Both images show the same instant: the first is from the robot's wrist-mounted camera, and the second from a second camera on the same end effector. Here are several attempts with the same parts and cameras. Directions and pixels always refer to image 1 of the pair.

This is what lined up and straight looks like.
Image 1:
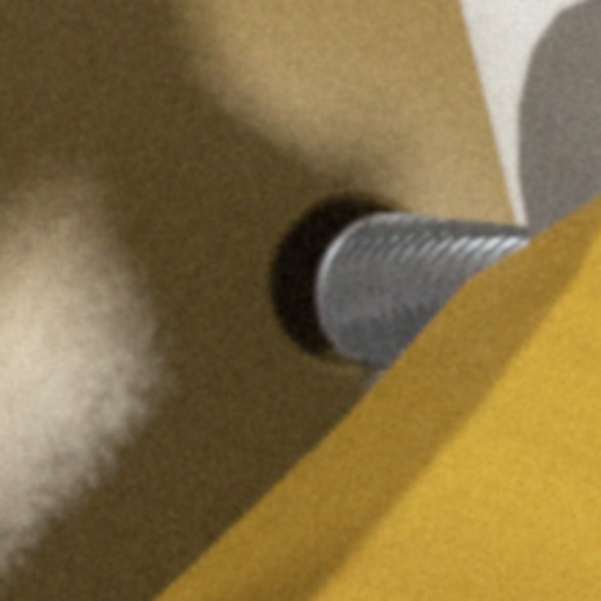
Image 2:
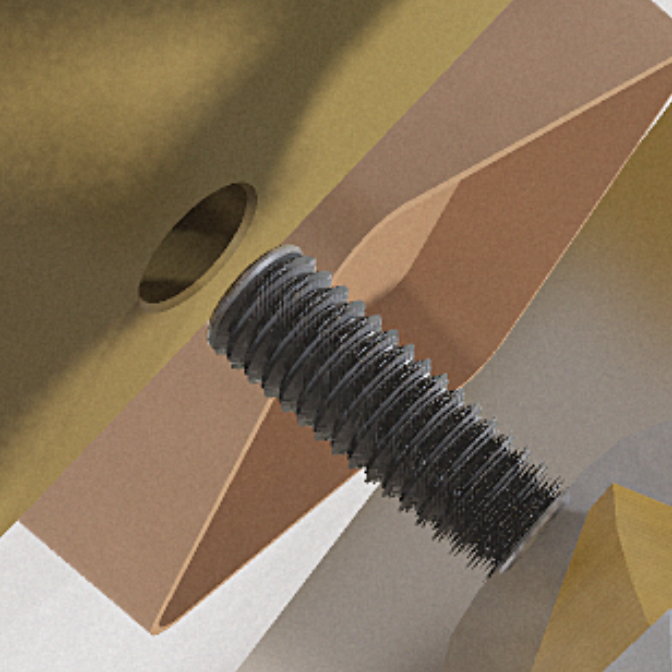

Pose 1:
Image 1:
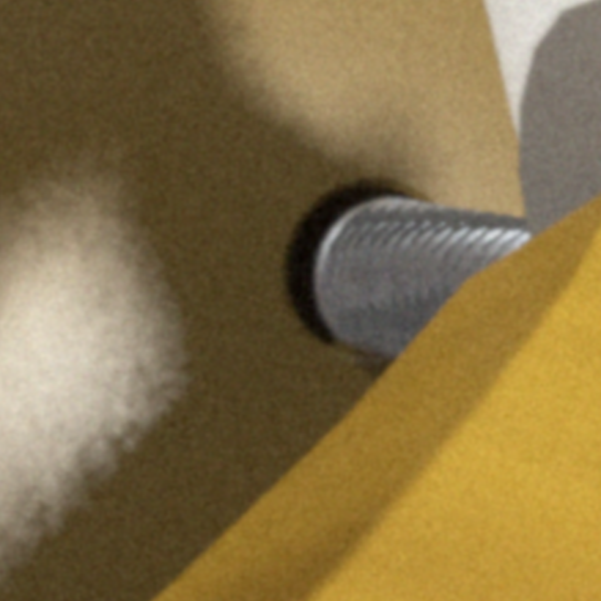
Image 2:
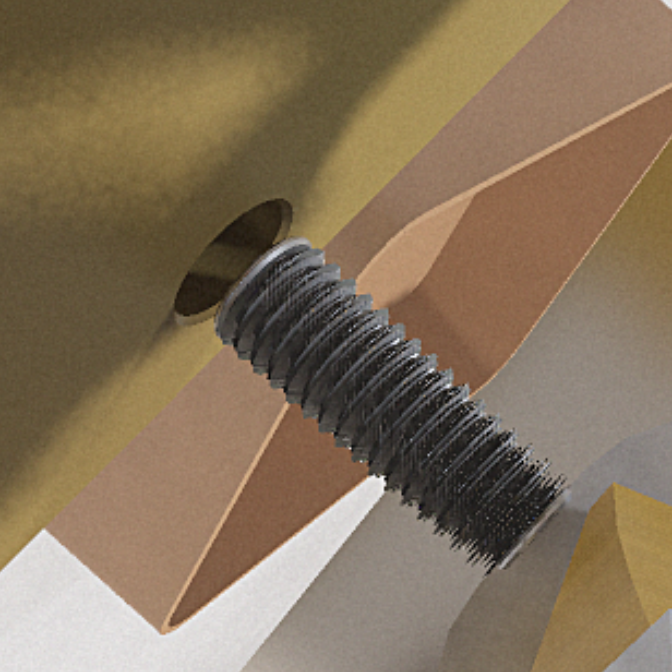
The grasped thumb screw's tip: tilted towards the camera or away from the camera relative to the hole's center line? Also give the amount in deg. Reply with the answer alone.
0°

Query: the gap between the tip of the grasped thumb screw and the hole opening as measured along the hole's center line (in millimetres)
1.9

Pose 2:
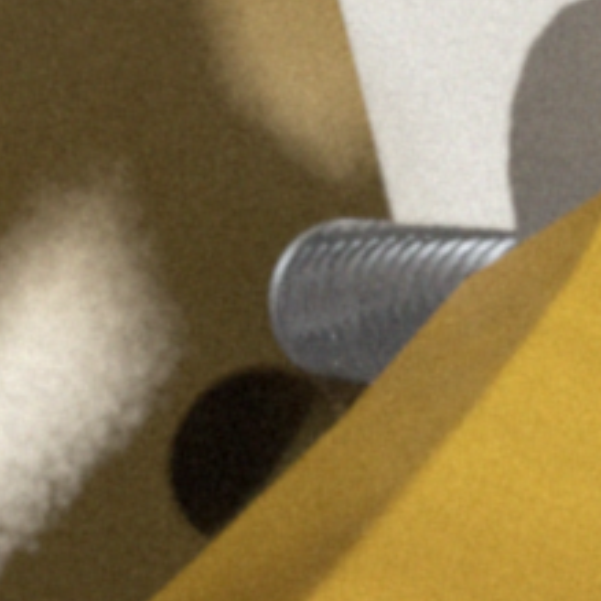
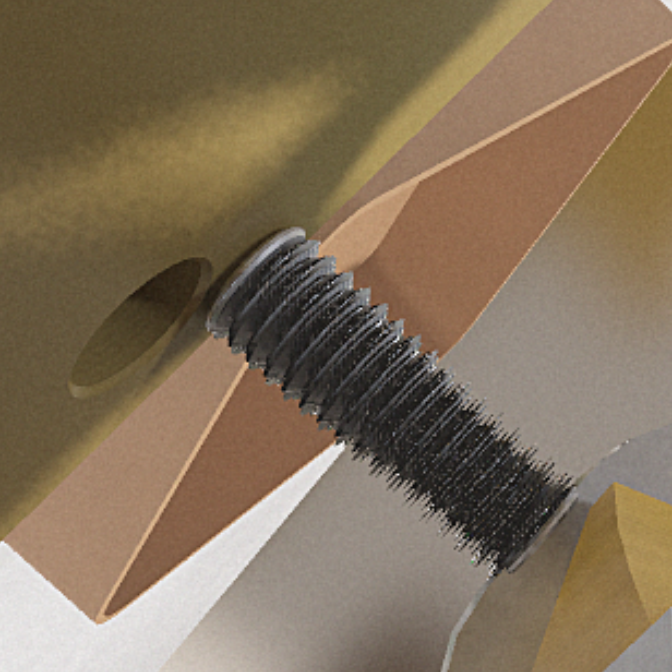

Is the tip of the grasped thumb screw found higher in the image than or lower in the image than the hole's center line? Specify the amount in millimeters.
8.5 mm higher

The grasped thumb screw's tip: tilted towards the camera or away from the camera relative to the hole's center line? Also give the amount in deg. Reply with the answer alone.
1° towards

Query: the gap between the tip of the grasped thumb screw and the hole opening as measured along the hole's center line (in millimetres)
0.3

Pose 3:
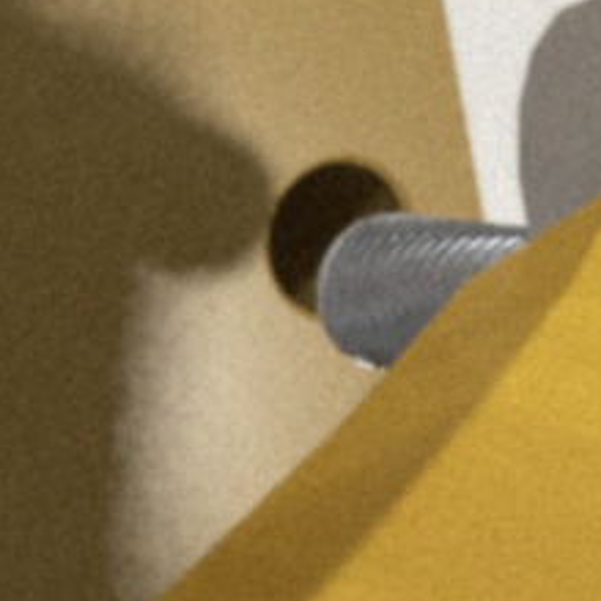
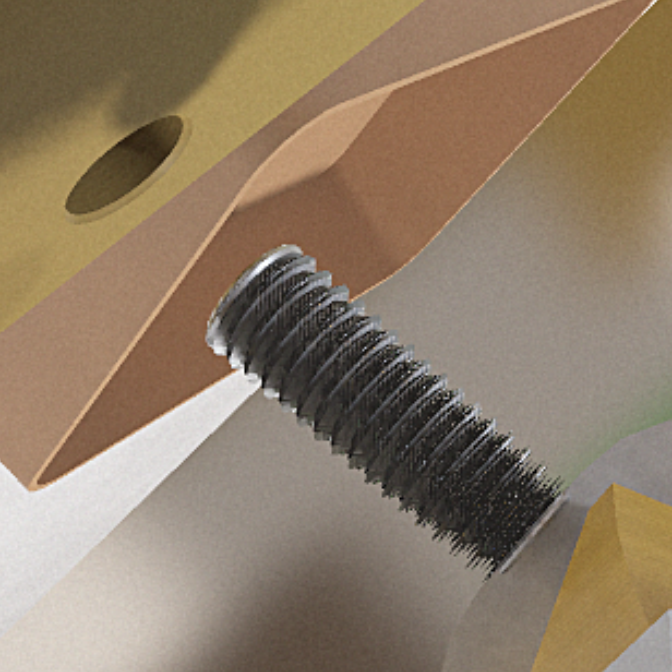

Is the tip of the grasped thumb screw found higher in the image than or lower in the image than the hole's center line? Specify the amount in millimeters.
1.9 mm lower

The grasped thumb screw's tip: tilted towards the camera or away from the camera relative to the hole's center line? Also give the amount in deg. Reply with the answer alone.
10° away

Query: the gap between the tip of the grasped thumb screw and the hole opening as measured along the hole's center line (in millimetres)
10.7

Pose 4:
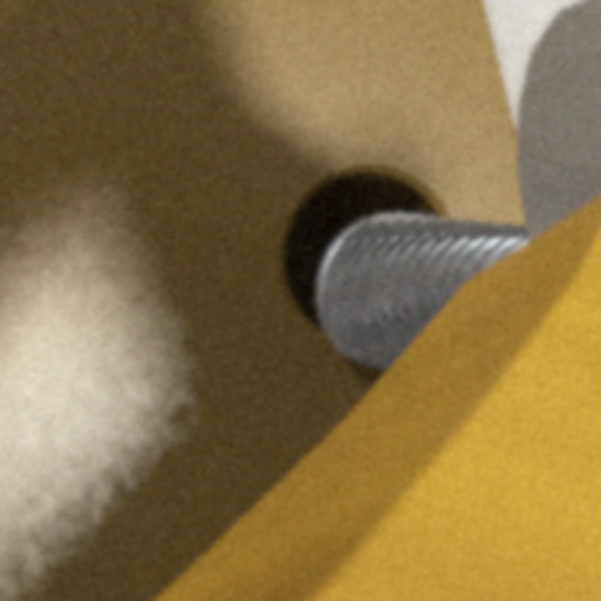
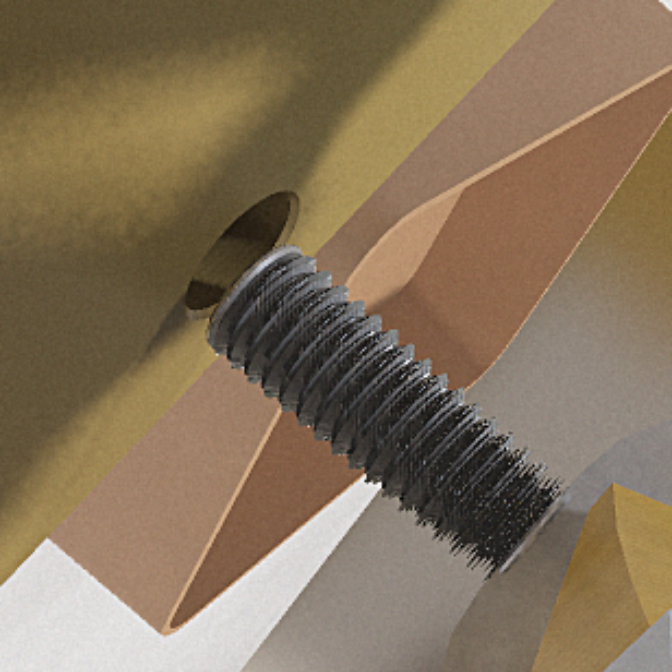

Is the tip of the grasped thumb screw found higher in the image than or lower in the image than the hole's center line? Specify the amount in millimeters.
1.4 mm lower

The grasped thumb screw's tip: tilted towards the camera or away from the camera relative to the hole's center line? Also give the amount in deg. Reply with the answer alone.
0°

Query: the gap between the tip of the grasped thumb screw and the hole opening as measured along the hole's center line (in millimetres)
1.9

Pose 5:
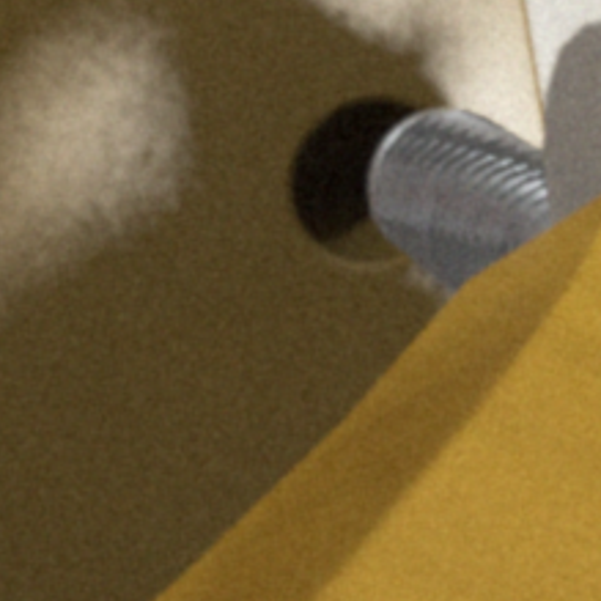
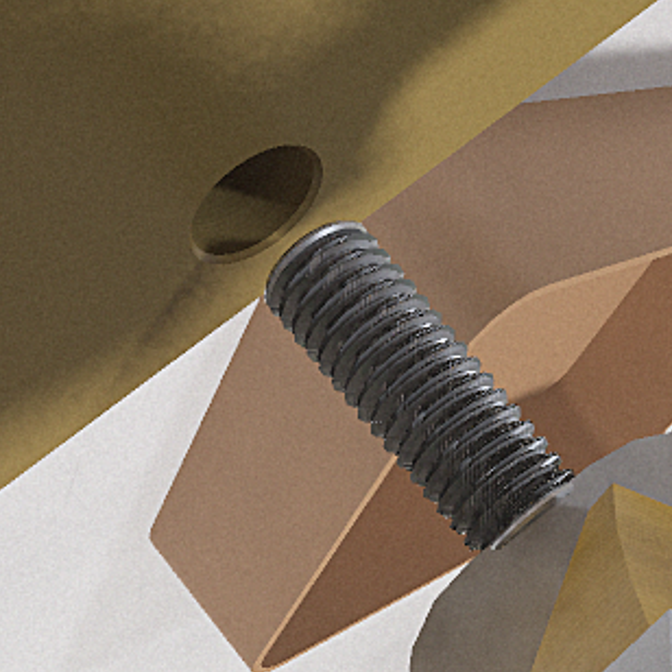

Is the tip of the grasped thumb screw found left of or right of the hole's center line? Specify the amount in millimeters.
2.1 mm right

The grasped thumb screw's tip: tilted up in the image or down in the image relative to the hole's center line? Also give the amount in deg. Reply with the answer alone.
0°

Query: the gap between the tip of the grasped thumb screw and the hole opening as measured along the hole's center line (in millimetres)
4.0
